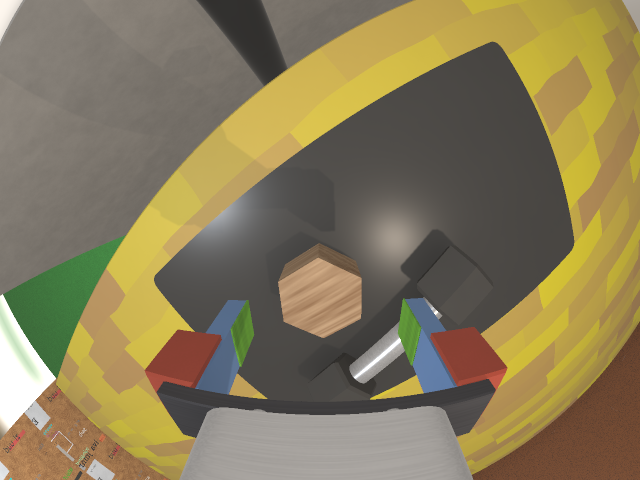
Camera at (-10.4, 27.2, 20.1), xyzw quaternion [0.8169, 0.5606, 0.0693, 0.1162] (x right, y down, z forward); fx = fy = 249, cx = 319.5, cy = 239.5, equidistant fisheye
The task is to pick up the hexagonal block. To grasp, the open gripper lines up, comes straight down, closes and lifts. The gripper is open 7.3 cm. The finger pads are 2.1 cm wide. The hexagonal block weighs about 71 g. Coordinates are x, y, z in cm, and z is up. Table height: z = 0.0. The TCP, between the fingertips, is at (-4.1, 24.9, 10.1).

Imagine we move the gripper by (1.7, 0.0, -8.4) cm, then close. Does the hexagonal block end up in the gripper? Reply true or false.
false

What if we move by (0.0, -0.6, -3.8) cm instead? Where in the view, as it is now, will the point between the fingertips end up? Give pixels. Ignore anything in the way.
(317, 287)

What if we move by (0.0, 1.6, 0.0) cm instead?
(356, 309)

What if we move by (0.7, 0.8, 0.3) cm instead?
(346, 329)

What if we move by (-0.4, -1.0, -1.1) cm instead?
(304, 306)

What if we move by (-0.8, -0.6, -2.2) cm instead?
(310, 289)

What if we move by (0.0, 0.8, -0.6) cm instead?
(340, 308)

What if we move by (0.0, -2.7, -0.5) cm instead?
(277, 327)

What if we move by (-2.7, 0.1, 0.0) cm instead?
(305, 270)
